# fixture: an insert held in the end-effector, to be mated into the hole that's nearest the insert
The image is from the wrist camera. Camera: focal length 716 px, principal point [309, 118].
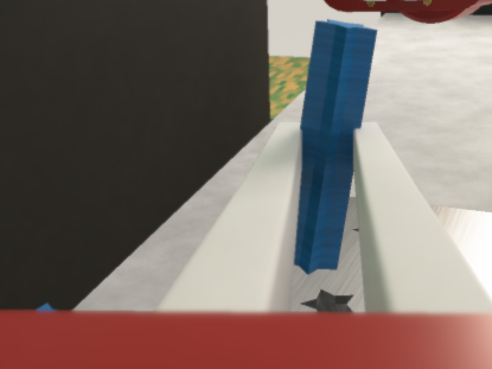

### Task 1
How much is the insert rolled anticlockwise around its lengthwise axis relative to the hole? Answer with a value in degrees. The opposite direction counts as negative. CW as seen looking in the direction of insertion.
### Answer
19
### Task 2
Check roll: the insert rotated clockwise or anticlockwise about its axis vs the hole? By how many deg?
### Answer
anticlockwise, 19 deg
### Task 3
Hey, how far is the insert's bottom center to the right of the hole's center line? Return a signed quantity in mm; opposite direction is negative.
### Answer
-5.3
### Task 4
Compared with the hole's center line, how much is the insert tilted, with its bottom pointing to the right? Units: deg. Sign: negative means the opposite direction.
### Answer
-9
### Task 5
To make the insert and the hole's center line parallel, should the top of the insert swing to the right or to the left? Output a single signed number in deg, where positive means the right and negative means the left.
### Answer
-9
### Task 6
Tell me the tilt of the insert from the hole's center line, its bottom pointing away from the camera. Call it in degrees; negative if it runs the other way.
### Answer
-3
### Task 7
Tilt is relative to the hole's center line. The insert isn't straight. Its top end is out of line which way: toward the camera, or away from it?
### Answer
away
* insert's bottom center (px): [308, 261]
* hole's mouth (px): [329, 303]
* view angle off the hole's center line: 59 deg
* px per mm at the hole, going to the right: 3.9
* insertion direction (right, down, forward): [0.01, 0.96, 0.28]
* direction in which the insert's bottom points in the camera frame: [-0.15, 0.96, 0.23]
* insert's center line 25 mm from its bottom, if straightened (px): [307, 168]
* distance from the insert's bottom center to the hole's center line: 5.3 mm
